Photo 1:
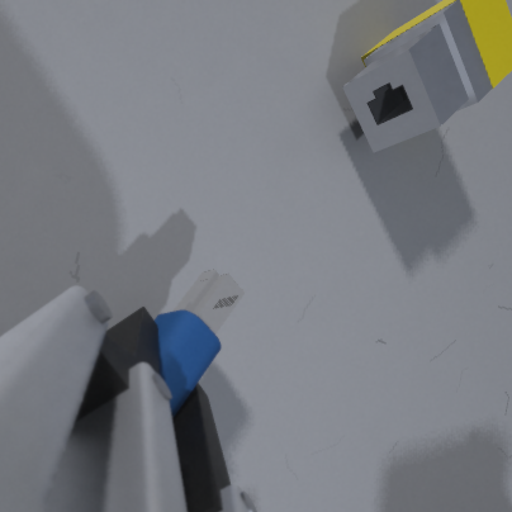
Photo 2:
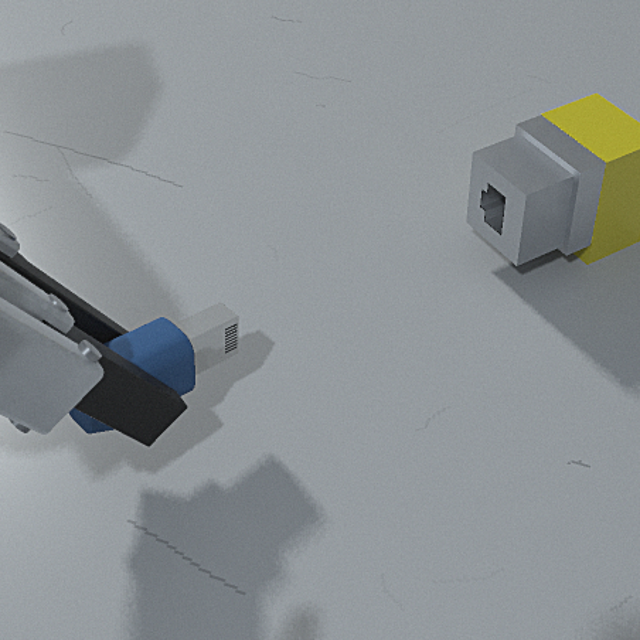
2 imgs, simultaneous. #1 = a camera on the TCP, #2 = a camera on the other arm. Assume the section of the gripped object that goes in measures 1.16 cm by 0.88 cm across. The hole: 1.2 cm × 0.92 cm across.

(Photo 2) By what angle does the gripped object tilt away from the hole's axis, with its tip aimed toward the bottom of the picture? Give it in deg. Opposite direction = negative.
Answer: -3

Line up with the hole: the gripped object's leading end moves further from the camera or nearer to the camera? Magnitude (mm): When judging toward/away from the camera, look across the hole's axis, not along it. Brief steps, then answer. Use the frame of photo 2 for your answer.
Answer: Photo 2: tip at (230, 327), hole at (494, 209)
Photo 1: tip at (222, 286), hole at (389, 105)
Let g be the gap along the axis, d the offset away from photo 2's camera, and s the offset downward in photo 2
s ≈ 2.1 mm
In photo 2 it looks 67.5 mm out along the axis: 0.85 g + 0.53 d = 67.5
In photo 1 it looks 5.7 mm across the axis (down is positive): -0.87 d + 0.5 s = 5.7
Solving: g = 82.7 mm, d = -5.3 mm
So: 5.3 mm further

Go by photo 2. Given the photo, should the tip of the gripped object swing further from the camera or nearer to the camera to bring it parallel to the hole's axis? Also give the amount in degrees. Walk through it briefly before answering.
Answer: If it were straight, the gripped object would be seen about 71° from end-on
It's seen about 62° from end-on
Its rear end leans 71 - 62 = 9° nearer to the camera, so its tip points further from the camera
So: 9° nearer

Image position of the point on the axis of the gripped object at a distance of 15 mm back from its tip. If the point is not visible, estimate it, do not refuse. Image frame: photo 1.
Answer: (189, 330)

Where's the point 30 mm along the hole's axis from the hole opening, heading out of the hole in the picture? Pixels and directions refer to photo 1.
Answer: (330, 158)

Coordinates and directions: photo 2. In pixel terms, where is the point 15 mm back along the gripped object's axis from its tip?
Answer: (178, 353)

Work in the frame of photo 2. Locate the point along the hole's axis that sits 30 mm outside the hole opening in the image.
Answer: (402, 247)

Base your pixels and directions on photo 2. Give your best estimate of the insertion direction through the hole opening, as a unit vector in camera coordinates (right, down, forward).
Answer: [0.83, -0.38, 0.40]

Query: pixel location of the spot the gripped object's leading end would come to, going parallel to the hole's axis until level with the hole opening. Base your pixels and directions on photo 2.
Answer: (507, 212)

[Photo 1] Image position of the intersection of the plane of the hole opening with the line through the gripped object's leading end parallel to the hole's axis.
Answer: (403, 119)
